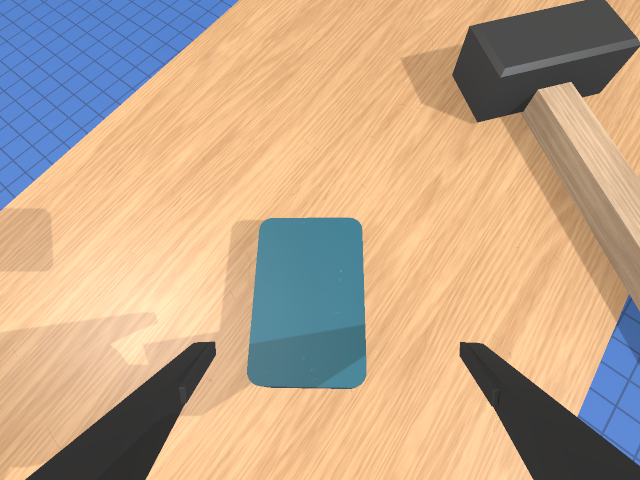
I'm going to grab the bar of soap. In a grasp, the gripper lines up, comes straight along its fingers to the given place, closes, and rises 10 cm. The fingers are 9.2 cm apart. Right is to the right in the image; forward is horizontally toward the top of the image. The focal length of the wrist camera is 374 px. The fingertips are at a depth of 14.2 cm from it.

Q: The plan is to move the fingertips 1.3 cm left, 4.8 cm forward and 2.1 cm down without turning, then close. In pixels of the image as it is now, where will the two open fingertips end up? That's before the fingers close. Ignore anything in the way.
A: [213, 250] and [403, 249]

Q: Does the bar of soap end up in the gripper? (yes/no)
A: no

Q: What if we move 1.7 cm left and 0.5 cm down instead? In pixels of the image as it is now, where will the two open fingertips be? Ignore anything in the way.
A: [176, 349] and [410, 350]

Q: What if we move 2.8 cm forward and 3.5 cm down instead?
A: [242, 297] and [429, 297]

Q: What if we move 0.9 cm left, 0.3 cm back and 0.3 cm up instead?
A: [189, 354] and [437, 355]

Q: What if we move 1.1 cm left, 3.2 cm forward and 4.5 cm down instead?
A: [226, 296] and [402, 296]
